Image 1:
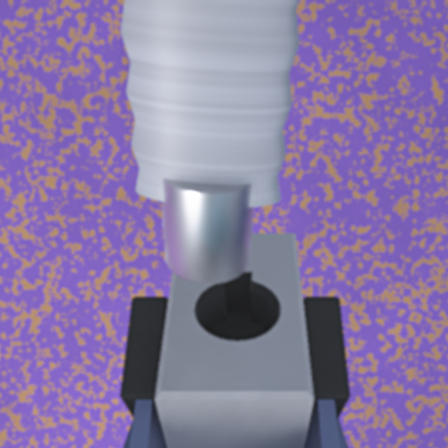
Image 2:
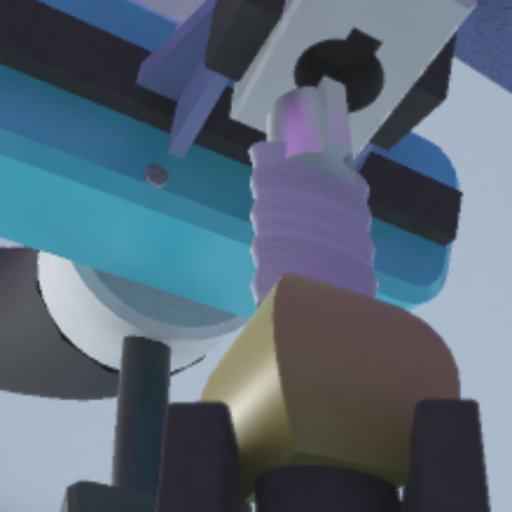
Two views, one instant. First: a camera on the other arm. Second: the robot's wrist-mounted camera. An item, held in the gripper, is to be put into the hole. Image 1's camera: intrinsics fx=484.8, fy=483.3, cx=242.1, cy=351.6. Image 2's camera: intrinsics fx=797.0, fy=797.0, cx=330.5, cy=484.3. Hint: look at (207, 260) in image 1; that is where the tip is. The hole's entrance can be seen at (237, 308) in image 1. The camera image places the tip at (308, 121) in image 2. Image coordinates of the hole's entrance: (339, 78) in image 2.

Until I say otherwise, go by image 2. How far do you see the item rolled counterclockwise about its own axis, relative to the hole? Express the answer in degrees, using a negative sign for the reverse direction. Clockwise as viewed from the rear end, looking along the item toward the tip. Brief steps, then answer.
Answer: Across its tip, its midline runs from (273, 106) to (341, 135)
Matched to the hole, that would run from (272, 106) to (342, 134)
So it's rolled about 1° clockwise
Final answer: -1
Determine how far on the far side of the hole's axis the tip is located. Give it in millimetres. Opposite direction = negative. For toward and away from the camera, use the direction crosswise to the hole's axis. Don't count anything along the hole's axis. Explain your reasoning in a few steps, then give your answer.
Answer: Image 2: tip at (308, 121), hole at (339, 78)
Image 1: tip at (207, 260), hole at (237, 308)
Let g be the gap along the axis, d the offset away from image 2's camera, and s the offset to the right in image 2
s ≈ -4.3 mm
In image 2 it looks 6.3 mm out along the axis: 0.68 g + 0.73 d + 0.02 s = 6.3
In image 1 it looks 7.3 mm out along the axis: 0.7 g - 0.66 d + 0.27 s = 7.3
Solving: g = 10.8 mm, d = -1.3 mm
Final answer: -1.3
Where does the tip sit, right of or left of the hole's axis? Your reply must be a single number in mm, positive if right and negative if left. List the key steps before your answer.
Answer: Tip at (308, 121), hole at (339, 78)
Gap along the axis ≈ 10.8 mm
Pushed straight in, it lands at (313, 68)
Its miss has a component of 26.6 px left
Scale that way ≈ 6.24 px/mm
Offset = 26.6 / 6.24 = 4.3 mm
Final answer: -4.3
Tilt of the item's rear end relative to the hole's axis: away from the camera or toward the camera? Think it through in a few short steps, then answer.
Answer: If it were straight, the item would be seen about 46° from end-on
It's seen about 40° from end-on
Its rear end leans 46 - 40 = 6° toward the camera, so its tip points away from the camera
Final answer: Toward
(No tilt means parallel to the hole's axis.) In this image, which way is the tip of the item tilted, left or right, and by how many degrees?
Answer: Left, 6 degrees
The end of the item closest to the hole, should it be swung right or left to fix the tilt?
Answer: It should be swung right.
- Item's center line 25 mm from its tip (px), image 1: (210, 76)
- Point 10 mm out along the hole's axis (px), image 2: (335, 126)
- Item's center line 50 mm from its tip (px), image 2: (323, 397)
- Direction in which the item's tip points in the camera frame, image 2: [-0.05, -0.90, 0.43]
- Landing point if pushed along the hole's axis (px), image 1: (211, 310)
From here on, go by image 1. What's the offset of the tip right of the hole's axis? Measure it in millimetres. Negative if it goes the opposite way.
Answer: -4.5
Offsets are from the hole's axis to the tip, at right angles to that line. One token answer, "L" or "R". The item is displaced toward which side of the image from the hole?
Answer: L
